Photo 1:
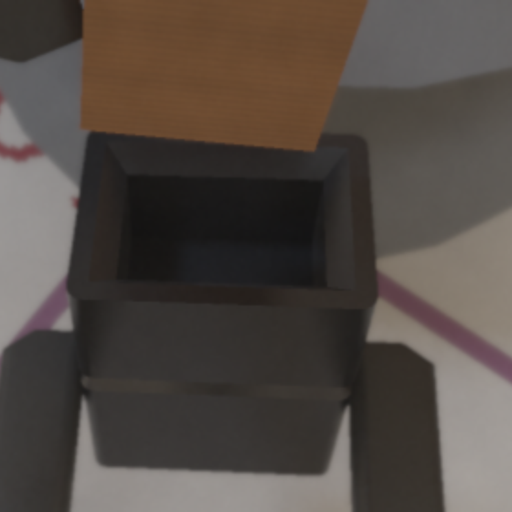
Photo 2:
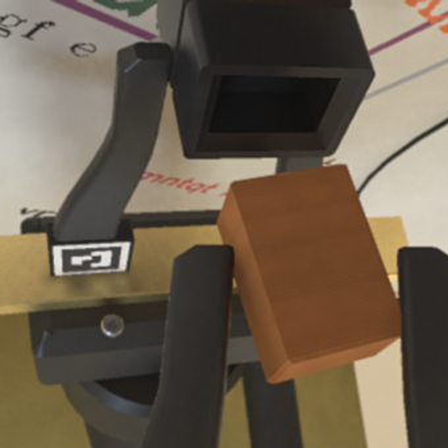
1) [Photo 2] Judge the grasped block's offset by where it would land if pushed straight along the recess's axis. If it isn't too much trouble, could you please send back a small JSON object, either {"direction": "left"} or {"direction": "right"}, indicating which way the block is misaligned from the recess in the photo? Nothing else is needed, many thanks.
{"direction": "left"}

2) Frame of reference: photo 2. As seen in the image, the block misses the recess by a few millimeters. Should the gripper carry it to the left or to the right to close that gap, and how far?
To the right, 2 mm

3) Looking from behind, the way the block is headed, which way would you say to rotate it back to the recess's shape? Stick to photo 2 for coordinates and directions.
Clockwise.

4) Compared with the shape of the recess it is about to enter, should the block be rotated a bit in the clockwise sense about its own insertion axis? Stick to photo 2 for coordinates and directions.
Yes

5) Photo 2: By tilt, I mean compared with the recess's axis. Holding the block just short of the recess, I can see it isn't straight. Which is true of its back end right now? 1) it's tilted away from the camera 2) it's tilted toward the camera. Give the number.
1

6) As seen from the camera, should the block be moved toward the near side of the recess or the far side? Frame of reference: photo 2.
far

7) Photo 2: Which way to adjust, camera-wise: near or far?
Far.

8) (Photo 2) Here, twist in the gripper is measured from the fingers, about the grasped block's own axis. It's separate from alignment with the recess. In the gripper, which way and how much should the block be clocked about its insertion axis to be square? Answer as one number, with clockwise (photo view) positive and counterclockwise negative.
-17°

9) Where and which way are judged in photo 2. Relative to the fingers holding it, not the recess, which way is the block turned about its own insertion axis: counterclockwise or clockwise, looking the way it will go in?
Clockwise

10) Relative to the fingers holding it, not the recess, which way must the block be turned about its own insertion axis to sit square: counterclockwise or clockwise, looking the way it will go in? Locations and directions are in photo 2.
Counterclockwise

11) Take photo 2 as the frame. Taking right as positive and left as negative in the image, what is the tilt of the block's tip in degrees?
-5°

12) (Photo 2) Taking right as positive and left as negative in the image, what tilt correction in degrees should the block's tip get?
5°
